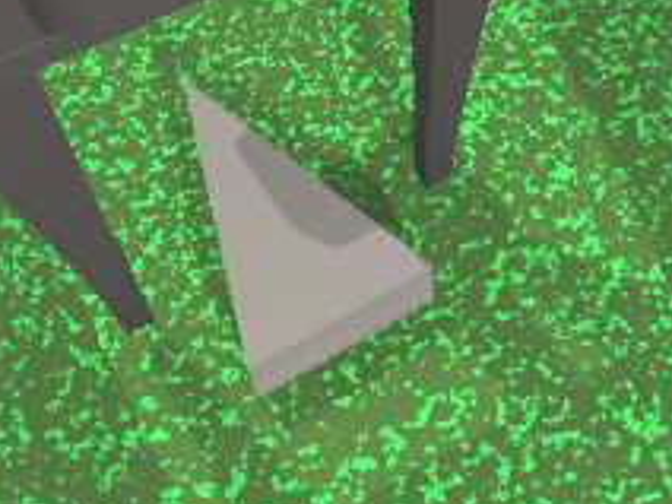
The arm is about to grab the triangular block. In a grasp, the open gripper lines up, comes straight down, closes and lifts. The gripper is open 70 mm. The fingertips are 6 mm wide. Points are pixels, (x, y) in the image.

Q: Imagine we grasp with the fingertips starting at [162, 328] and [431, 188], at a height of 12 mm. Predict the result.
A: It's held firmly, and lifts cleanly.
